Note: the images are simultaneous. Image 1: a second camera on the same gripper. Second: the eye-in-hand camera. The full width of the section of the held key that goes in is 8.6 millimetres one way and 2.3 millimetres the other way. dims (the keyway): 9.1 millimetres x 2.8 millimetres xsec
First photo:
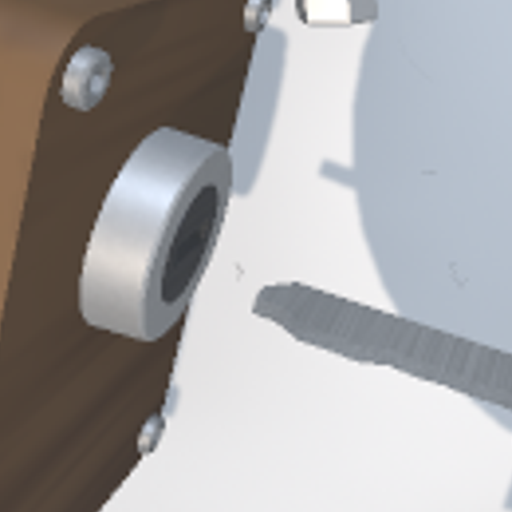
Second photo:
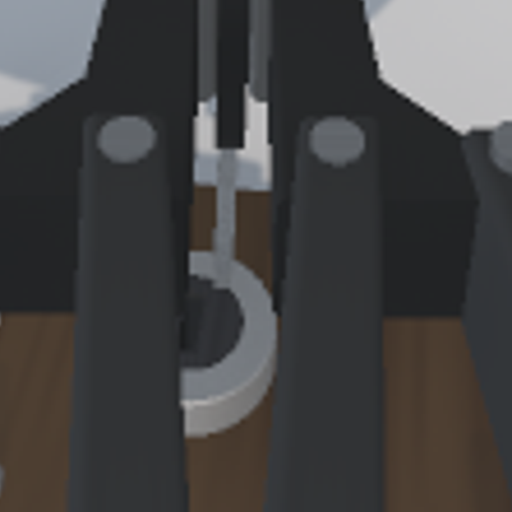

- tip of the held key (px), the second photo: (222, 281)
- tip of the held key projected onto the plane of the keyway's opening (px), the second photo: (222, 325)
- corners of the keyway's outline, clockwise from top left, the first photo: (177, 246), (207, 220), (202, 241), (171, 268)
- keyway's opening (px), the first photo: (190, 243)
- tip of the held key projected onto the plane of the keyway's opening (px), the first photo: (182, 276)
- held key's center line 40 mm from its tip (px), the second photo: (231, 50)
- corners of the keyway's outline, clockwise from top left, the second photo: (187, 291), (206, 294), (195, 352), (174, 350)
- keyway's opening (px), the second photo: (191, 321)
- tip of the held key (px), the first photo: (257, 299)

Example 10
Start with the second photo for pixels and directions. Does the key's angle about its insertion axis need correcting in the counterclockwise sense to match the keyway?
No.

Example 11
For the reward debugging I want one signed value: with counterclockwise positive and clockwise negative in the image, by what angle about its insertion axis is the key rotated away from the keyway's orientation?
8°
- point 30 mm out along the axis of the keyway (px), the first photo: (440, 323)

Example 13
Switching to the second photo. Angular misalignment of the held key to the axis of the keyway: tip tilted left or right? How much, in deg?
left, 1°

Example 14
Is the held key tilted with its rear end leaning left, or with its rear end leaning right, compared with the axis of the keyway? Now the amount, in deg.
right, 1°
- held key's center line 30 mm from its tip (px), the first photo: (498, 379)

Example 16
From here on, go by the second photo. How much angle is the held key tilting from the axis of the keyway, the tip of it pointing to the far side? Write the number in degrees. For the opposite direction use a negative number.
0
